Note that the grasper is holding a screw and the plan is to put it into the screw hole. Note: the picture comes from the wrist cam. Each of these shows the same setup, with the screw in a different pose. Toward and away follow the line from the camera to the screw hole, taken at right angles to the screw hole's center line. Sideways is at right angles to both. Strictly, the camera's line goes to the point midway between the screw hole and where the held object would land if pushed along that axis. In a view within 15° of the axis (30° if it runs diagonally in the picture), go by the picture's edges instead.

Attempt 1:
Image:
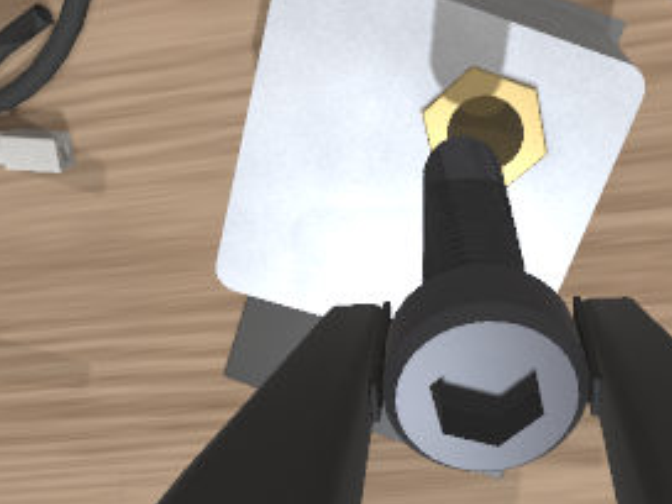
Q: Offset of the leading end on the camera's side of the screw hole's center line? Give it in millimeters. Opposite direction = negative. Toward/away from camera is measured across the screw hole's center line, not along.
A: -1.3
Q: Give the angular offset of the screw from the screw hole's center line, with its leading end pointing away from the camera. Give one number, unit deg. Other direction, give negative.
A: -1
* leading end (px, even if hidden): (462, 173)
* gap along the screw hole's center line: 22.1 mm

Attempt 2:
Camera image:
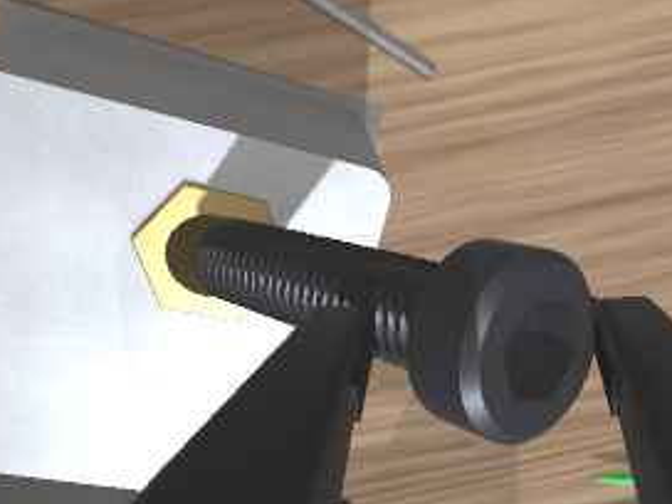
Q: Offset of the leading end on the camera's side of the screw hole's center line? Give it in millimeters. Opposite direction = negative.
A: 2.3
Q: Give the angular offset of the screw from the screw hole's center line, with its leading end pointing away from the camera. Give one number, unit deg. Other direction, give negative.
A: 19
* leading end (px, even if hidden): (232, 259)
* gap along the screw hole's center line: 5.1 mm

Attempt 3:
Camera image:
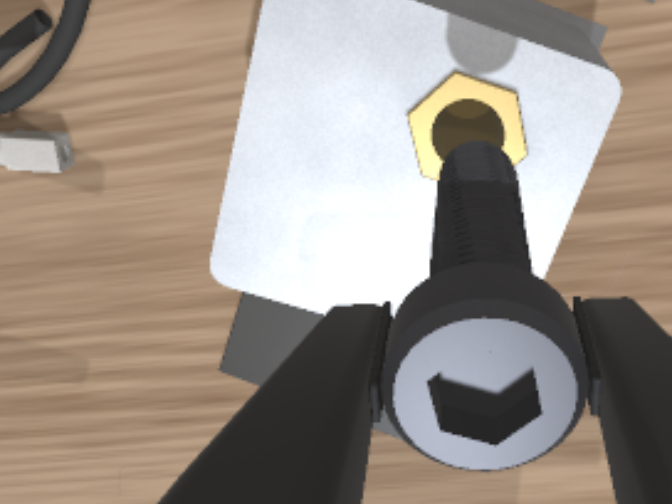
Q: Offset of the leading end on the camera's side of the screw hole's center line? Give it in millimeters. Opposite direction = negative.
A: 0.0
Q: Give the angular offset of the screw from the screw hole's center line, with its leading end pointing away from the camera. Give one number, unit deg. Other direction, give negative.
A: 0
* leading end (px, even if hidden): (477, 177)
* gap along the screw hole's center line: 29.2 mm

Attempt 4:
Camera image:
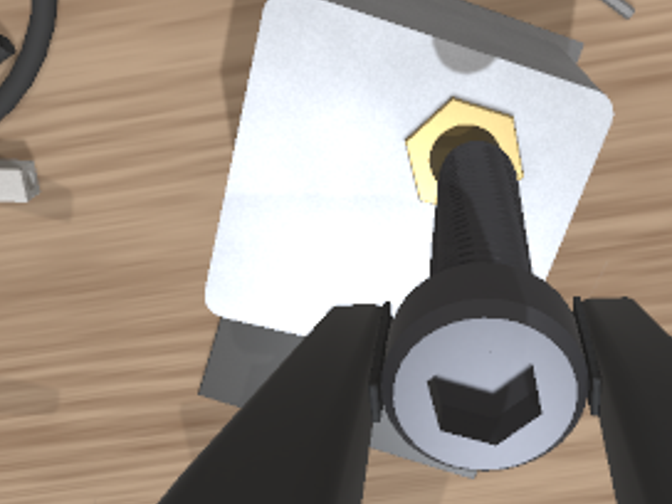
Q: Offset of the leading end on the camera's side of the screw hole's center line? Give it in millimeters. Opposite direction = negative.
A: 6.0
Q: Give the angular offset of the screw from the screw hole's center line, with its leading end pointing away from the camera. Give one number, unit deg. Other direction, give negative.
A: 2
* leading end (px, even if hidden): (477, 177)
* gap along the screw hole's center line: 28.7 mm

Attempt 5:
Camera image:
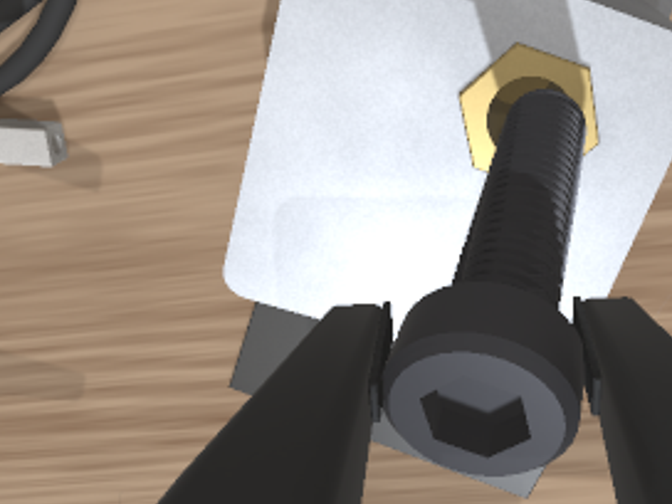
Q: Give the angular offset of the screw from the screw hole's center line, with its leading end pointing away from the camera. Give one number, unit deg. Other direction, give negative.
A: -8
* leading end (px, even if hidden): (546, 125)
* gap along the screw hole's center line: 4.4 mm

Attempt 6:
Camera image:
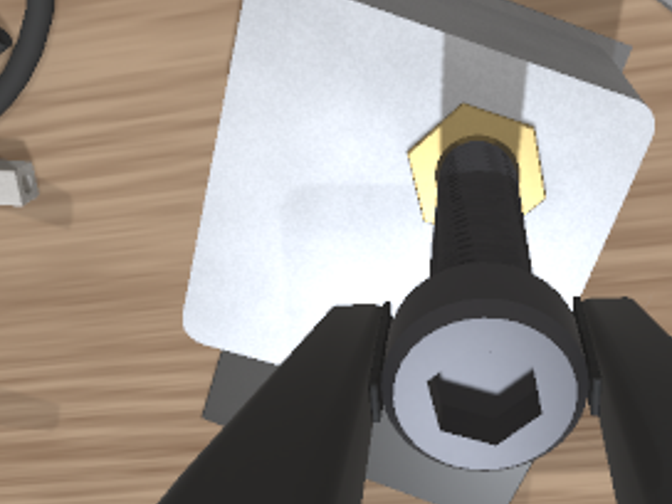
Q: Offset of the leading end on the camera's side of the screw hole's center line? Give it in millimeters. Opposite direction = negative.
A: 0.0
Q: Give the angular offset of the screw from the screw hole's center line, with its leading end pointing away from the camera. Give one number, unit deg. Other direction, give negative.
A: 0
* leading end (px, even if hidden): (477, 177)
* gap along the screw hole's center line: 0.7 mm

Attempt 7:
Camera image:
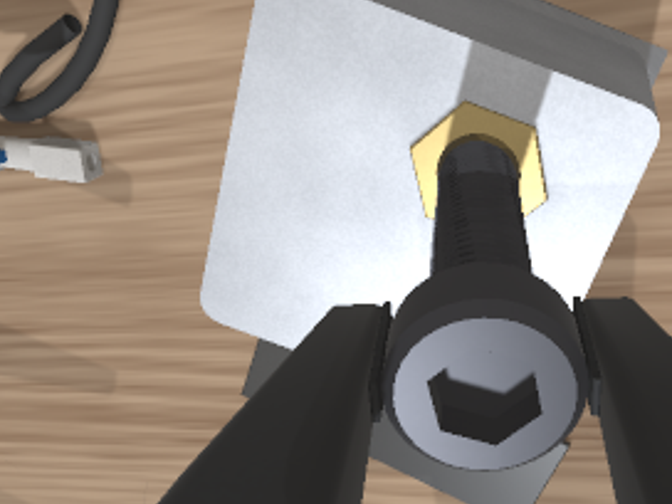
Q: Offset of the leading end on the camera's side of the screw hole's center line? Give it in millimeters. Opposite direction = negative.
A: -0.2
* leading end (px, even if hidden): (477, 177)
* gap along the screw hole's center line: 1.2 mm
